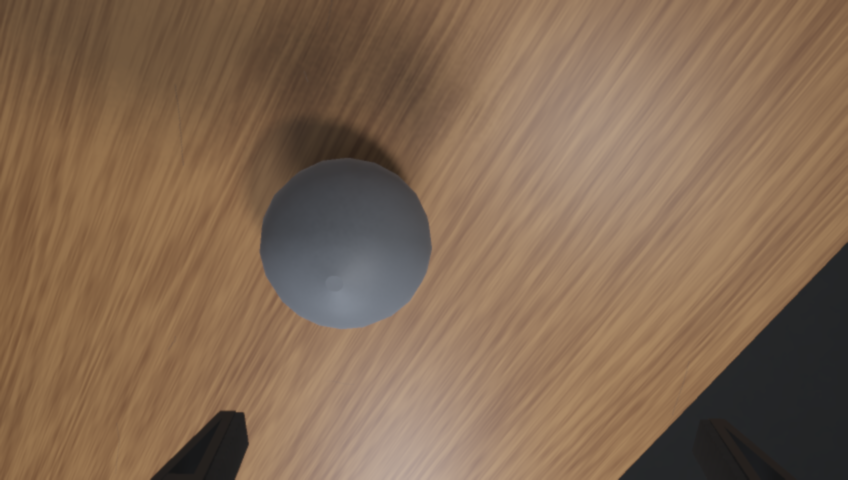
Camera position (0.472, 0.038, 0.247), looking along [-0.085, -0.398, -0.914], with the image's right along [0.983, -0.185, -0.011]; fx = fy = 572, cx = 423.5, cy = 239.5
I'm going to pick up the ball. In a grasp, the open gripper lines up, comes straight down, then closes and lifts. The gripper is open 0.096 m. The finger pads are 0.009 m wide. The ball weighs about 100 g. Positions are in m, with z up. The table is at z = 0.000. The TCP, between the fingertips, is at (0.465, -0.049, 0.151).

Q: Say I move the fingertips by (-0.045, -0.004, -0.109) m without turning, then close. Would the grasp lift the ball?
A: Yes

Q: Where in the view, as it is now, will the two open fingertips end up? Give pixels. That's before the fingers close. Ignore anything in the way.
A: (223, 256) and (463, 260)

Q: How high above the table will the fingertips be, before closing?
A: 0.042 m

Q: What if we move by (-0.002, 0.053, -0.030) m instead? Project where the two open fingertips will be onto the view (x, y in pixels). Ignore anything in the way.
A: (203, 154) and (629, 160)

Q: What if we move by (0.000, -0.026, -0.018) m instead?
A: (298, 455) and (665, 461)
